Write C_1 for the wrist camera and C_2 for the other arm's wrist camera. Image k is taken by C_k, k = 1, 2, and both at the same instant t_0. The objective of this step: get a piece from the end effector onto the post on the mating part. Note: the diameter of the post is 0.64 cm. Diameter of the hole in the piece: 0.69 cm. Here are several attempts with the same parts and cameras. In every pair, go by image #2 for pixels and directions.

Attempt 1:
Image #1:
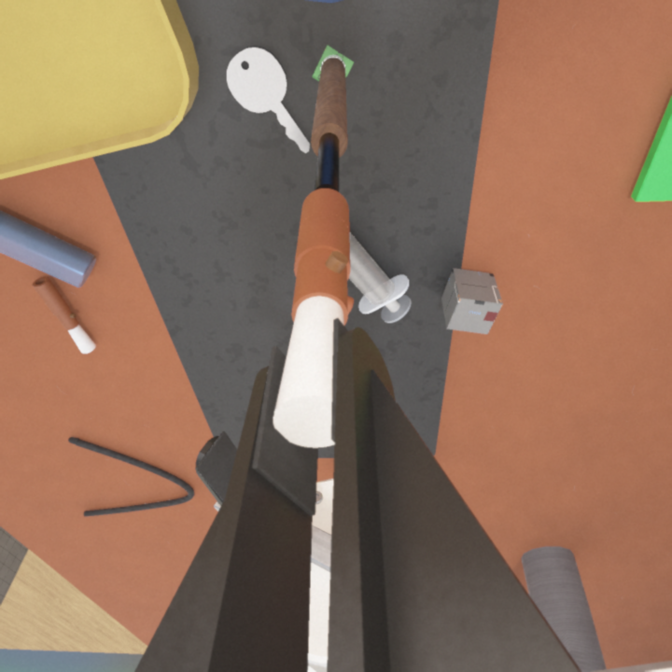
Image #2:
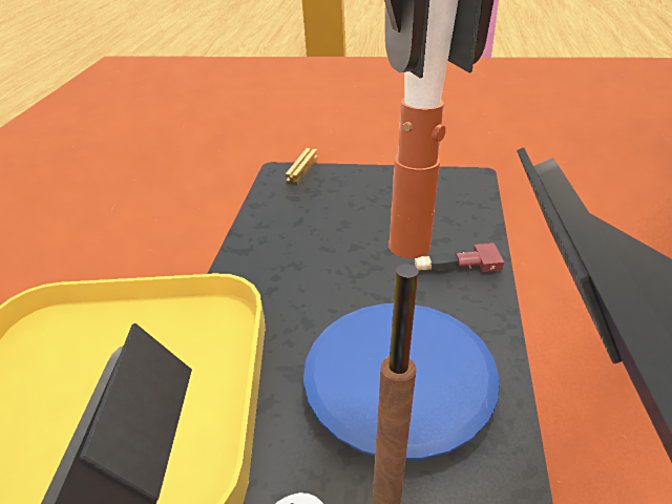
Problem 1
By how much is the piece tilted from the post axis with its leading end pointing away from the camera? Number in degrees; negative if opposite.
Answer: 0
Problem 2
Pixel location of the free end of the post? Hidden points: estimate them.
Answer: (407, 270)
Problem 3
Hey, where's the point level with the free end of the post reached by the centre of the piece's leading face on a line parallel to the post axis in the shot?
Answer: (407, 270)
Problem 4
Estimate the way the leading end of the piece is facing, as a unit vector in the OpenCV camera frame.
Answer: [0.00, 0.82, 0.57]

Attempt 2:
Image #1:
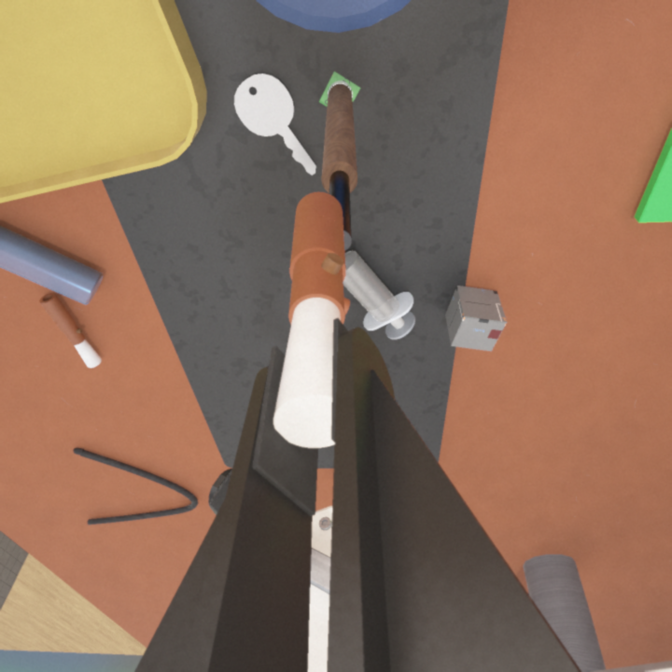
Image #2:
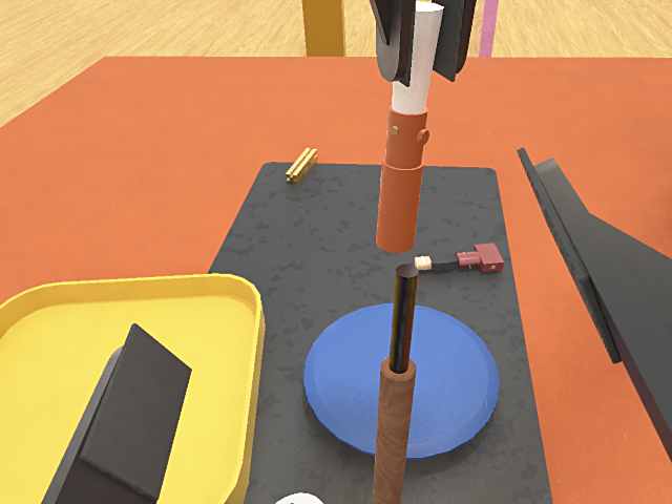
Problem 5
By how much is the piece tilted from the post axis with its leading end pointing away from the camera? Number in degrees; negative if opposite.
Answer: -1
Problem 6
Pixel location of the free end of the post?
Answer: (407, 270)
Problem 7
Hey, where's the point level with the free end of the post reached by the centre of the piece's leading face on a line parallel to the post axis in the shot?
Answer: (394, 250)
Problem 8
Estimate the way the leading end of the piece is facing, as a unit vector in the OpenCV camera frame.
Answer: [-0.02, 0.82, 0.57]

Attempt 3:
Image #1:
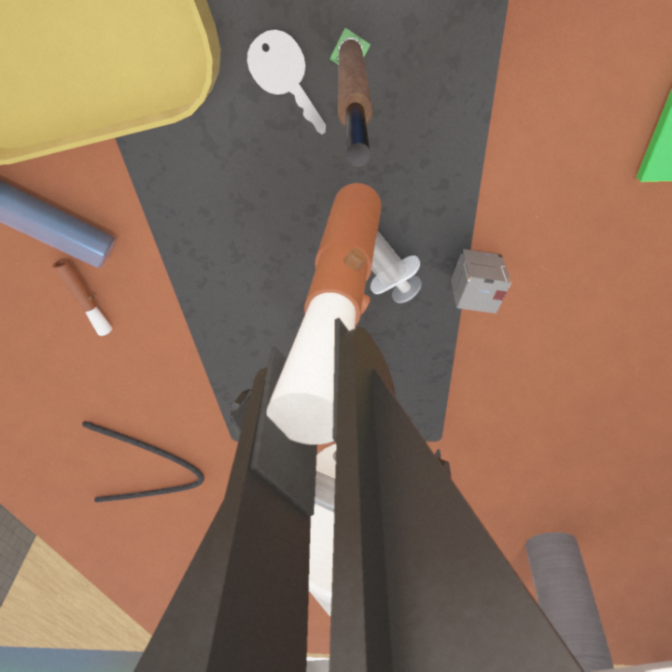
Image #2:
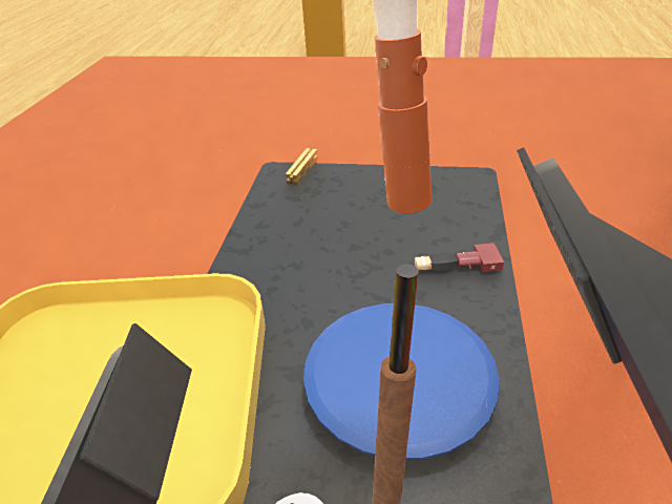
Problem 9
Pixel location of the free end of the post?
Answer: (407, 270)
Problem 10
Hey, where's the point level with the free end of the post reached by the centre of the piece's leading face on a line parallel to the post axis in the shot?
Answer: (403, 277)
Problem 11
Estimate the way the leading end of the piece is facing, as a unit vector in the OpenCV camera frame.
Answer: [0.14, 0.82, 0.56]

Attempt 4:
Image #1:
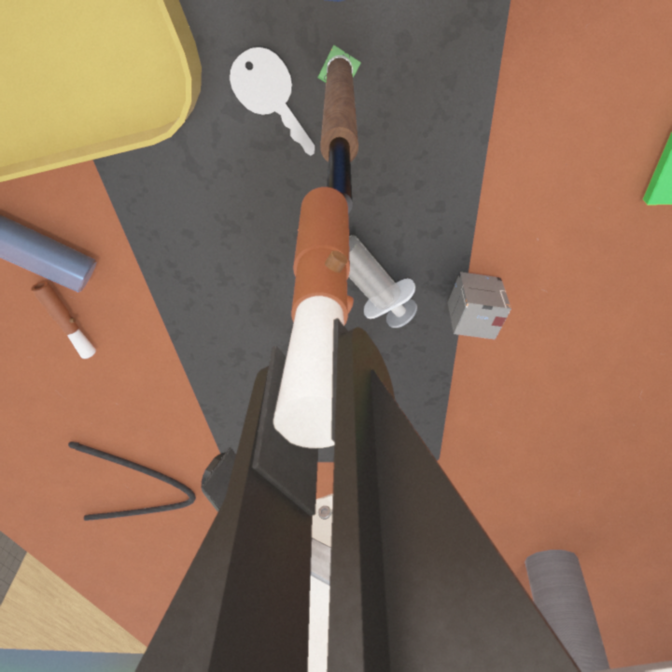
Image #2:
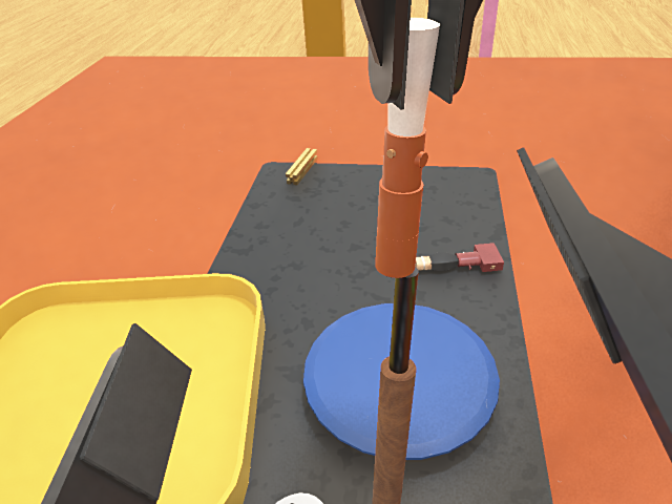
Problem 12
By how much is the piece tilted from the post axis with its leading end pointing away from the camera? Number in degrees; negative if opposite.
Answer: 0
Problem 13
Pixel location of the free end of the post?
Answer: (407, 270)
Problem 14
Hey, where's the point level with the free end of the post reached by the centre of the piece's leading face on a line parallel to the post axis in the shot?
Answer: (394, 270)
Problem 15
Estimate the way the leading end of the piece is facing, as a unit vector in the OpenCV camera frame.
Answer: [0.00, 0.82, 0.58]
